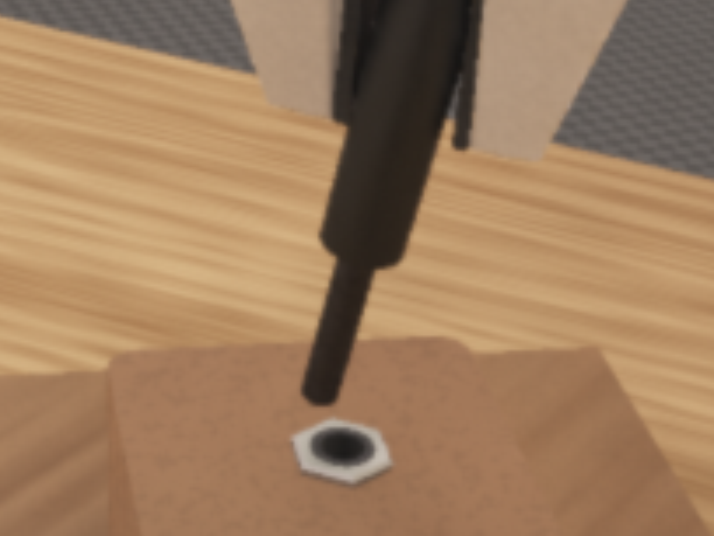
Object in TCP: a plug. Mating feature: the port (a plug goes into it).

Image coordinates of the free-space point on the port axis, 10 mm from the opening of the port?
[353, 364]
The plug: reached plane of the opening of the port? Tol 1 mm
no
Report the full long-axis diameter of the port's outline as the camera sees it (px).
45 px
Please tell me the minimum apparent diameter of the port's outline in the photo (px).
27 px
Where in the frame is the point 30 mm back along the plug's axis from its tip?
[395, 124]
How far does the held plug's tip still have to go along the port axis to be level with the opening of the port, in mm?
5 mm
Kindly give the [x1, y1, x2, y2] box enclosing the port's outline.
[319, 433, 365, 460]
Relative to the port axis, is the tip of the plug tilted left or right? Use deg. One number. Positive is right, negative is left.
-8
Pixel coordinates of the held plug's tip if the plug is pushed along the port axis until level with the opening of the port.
[313, 440]
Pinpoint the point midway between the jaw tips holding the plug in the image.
[410, 120]
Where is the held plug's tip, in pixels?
[317, 398]
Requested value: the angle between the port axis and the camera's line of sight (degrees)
55°
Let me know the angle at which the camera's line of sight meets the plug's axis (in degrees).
55°
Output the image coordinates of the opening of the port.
[342, 446]
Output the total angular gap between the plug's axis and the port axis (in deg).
8°
